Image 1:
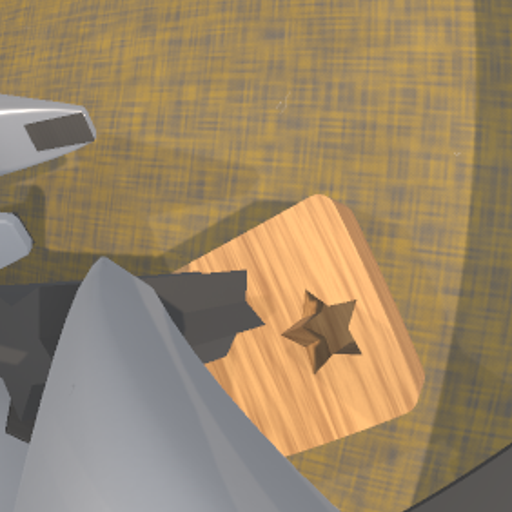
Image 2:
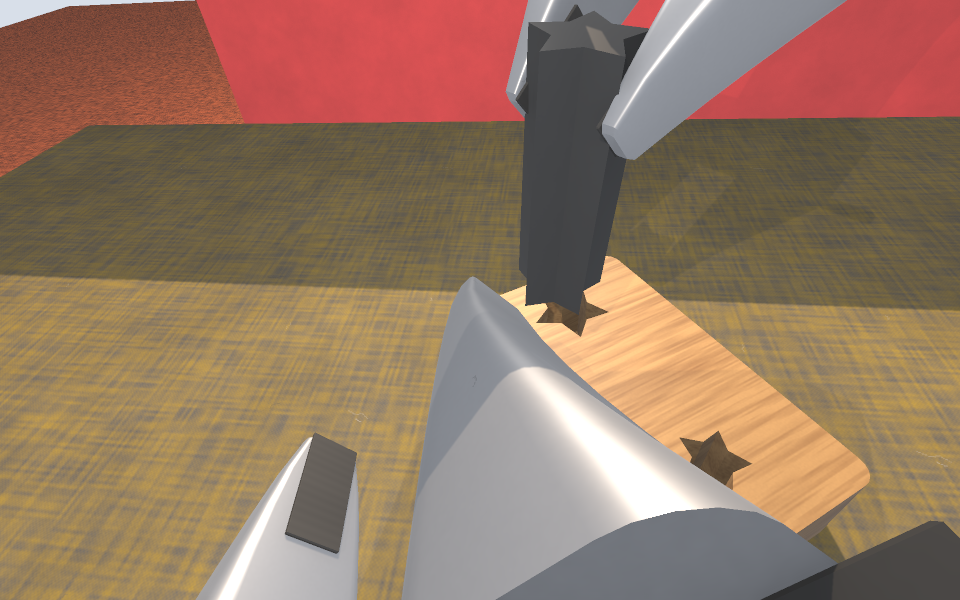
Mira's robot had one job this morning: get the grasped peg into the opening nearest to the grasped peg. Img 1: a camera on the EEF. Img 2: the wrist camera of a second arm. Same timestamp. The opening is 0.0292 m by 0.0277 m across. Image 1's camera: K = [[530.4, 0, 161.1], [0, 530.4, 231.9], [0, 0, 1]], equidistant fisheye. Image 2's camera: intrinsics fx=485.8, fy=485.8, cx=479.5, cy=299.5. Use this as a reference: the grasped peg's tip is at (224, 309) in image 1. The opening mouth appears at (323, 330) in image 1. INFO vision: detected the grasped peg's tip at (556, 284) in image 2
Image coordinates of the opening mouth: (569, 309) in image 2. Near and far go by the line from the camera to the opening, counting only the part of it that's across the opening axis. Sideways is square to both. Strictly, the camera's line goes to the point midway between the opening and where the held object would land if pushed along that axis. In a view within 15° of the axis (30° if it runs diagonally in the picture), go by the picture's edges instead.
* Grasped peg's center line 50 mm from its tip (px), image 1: (105, 332)
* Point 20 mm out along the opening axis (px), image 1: (306, 339)
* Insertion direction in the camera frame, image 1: [0.53, 0.05, 0.85]
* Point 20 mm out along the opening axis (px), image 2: (572, 270)
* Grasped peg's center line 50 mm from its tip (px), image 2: (574, 140)
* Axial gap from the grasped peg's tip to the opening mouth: 32.0 mm
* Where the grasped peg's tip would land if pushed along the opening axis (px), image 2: (552, 351)
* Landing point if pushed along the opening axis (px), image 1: (263, 301)
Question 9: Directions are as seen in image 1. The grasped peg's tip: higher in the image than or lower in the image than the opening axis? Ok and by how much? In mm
Higher, 15.5 mm
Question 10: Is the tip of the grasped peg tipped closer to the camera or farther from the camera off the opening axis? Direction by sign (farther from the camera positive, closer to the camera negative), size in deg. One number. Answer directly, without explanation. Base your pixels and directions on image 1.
-5
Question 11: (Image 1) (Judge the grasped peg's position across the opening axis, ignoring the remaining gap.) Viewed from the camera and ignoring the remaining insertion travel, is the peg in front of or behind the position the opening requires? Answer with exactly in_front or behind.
behind
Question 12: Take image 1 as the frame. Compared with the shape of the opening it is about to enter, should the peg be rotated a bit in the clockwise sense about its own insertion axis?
Yes
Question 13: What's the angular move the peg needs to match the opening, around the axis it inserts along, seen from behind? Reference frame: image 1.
13 degrees clockwise
